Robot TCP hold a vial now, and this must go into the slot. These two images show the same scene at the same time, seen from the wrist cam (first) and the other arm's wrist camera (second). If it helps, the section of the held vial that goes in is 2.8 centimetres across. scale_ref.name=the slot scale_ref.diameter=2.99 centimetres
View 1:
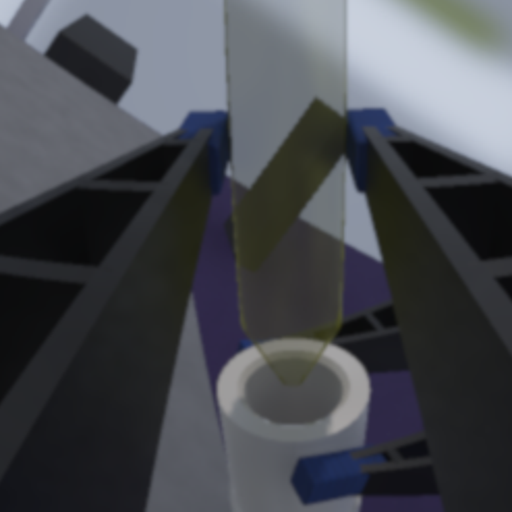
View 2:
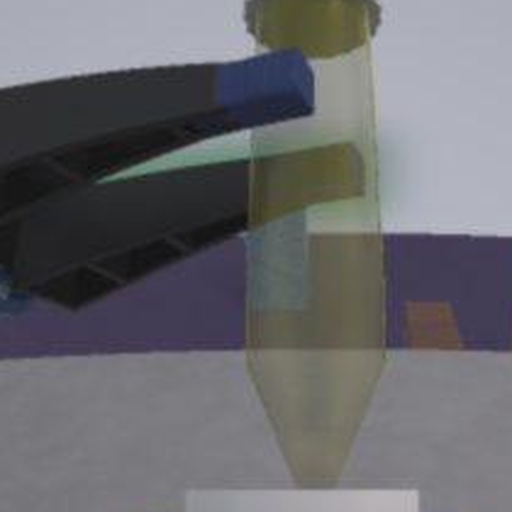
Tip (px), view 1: x=292, y=378
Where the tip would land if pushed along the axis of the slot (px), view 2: x=315, y=490
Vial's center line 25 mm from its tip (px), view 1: x=291, y=318
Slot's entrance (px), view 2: x=302, y=490
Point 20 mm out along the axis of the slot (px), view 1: x=292, y=338
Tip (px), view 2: x=315, y=490
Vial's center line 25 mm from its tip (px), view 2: x=315, y=364
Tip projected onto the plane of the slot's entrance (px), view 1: x=292, y=379
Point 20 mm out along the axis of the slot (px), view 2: x=302, y=390
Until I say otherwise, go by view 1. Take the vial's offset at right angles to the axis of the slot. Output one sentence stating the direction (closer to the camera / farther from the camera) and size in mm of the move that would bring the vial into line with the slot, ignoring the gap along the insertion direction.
Move it 2.7 mm closer to the camera.
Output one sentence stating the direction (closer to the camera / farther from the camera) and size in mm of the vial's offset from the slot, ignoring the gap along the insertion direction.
The vial is 2.7 mm farther from the camera.
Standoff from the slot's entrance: 0.2 mm
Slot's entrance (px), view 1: x=293, y=385
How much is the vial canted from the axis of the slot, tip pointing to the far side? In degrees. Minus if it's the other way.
0
